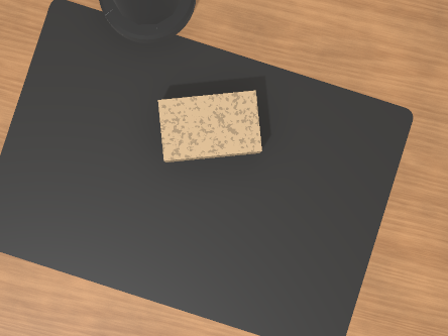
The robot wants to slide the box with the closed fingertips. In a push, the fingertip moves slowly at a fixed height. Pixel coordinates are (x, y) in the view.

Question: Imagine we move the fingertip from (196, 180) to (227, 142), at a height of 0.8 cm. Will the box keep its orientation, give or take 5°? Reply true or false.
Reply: false
